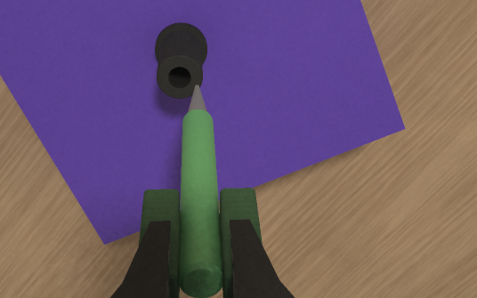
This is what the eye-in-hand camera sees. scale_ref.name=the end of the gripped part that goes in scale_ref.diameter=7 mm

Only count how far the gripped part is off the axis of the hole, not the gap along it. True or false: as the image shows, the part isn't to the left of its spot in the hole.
True
